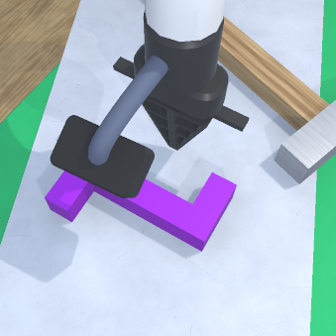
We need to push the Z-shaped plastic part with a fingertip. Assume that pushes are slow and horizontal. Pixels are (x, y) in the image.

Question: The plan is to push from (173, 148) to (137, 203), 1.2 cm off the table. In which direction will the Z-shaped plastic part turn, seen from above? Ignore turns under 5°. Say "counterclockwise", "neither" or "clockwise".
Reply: neither
